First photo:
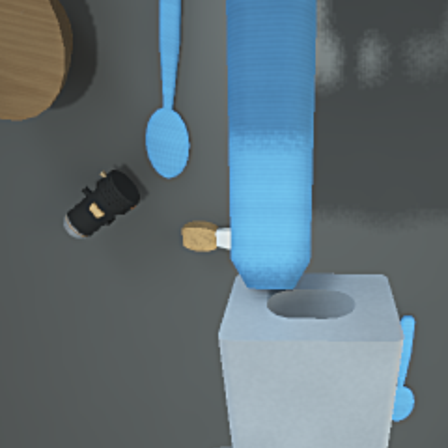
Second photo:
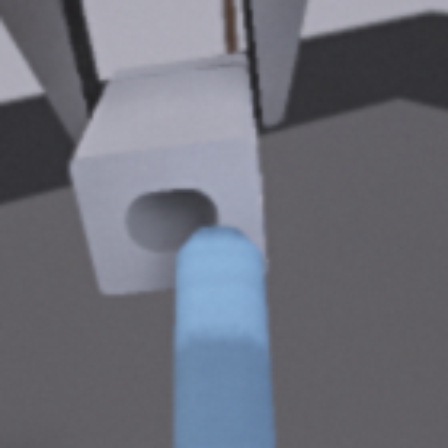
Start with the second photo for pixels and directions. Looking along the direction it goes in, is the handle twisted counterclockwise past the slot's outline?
No.

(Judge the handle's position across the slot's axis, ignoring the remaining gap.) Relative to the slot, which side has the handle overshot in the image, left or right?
Right

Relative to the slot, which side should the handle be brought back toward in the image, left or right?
Left

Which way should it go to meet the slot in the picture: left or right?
Left

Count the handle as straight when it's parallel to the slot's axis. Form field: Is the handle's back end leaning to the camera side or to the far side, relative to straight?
The back end leans 20.8° to the far side.

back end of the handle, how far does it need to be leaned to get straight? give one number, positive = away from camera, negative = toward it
-20.8°

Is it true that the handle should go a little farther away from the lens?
No

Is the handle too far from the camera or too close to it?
Too far from the camera, by 1 mm.

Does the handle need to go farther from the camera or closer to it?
Closer to the camera, by 1 mm.

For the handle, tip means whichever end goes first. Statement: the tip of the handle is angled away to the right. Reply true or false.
false

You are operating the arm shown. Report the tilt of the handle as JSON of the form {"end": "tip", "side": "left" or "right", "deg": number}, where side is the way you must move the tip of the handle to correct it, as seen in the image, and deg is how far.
{"end": "tip", "side": "right", "deg": 3.9}
